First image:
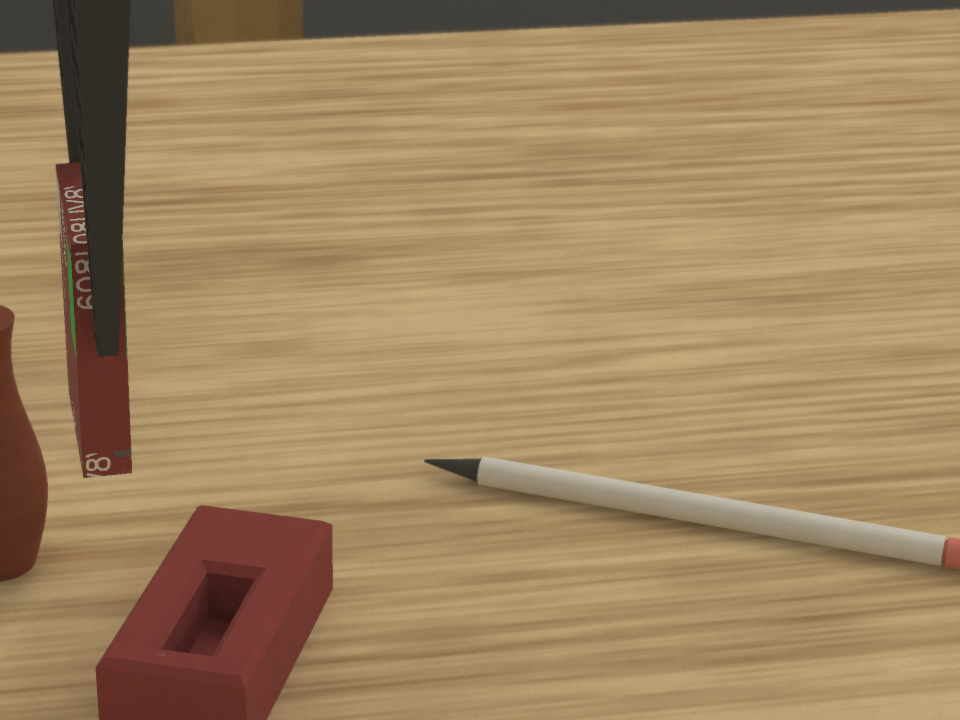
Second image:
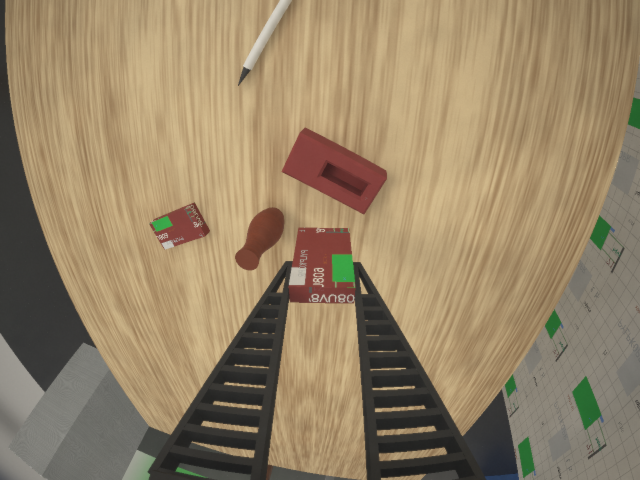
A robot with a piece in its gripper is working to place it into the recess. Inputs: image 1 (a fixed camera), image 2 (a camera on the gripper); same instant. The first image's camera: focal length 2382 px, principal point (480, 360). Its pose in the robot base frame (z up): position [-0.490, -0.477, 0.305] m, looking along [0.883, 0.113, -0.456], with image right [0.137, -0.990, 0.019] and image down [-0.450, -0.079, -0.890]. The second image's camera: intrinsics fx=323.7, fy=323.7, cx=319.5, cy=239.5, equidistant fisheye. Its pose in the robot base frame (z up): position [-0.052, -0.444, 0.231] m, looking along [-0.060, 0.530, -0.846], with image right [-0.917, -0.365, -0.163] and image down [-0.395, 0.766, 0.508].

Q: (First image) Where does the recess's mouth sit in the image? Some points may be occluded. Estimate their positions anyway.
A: (208, 606)
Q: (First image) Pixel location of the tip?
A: (99, 431)
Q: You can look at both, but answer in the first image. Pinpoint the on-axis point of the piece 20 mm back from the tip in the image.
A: (95, 353)
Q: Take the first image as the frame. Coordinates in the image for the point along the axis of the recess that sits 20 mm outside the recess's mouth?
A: (205, 527)
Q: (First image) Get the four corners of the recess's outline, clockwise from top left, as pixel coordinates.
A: (206, 565), (255, 571), (210, 650), (159, 643)
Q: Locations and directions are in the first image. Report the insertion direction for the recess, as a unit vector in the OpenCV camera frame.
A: [-0.02, 0.89, 0.46]
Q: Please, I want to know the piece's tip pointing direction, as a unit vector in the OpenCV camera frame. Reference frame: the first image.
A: [-0.05, 0.82, 0.57]
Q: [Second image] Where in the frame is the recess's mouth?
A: (344, 180)
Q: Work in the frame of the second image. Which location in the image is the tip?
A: (323, 234)
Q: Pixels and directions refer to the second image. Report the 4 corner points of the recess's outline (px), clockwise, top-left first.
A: (327, 163), (368, 185), (360, 198), (320, 176)
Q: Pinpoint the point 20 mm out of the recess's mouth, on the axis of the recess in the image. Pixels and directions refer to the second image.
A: (341, 191)
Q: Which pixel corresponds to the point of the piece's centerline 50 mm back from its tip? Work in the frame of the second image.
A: (322, 286)
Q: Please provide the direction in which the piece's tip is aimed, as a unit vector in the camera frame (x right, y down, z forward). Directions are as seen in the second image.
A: [0.02, -0.51, 0.86]
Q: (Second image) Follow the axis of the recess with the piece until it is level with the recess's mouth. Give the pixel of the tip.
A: (332, 206)
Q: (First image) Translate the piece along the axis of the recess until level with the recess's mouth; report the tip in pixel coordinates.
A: (109, 598)
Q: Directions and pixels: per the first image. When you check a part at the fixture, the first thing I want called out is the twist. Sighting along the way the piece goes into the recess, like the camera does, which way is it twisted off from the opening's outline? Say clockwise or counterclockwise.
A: counterclockwise
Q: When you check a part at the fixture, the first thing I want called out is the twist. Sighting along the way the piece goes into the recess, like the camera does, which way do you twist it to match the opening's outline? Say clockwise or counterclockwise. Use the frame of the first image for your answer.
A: clockwise
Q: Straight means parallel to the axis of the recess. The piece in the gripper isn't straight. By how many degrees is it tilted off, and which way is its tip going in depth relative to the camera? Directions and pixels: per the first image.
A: 8°, tip away from the camera
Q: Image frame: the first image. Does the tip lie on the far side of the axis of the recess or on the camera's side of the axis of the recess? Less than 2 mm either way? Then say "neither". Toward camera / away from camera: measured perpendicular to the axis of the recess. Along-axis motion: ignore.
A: far side
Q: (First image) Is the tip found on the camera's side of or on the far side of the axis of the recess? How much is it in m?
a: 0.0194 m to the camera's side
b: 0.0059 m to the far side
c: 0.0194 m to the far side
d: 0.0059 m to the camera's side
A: b
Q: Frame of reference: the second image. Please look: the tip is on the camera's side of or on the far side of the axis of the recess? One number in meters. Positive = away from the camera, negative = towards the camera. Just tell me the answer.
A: 0.0218
